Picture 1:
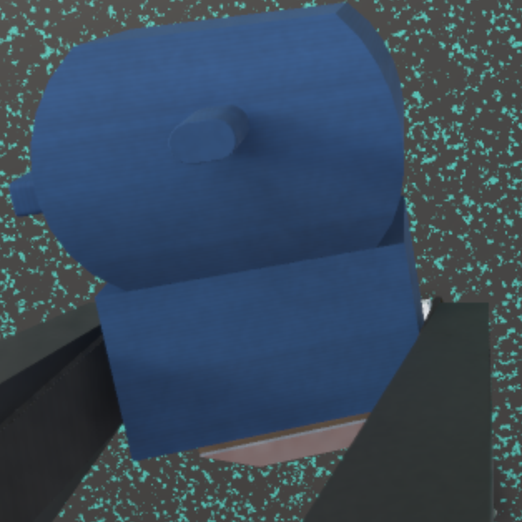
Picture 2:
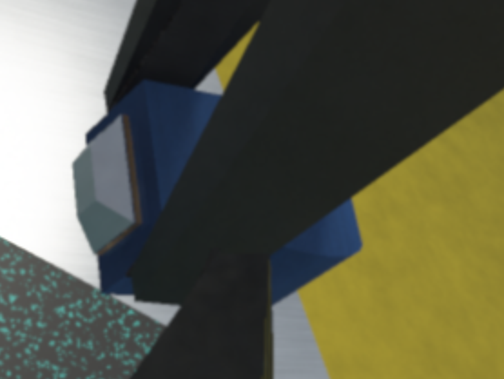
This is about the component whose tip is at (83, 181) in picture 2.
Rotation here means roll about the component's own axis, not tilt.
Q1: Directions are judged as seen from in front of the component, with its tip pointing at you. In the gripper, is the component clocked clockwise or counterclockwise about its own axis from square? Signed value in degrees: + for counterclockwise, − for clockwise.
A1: -13
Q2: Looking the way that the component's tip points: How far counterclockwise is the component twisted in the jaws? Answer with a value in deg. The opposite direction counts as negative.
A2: 13
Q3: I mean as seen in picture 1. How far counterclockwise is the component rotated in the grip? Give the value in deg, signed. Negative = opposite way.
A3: 13
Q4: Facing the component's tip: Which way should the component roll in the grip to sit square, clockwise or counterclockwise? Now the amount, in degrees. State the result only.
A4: 13 degrees counterclockwise
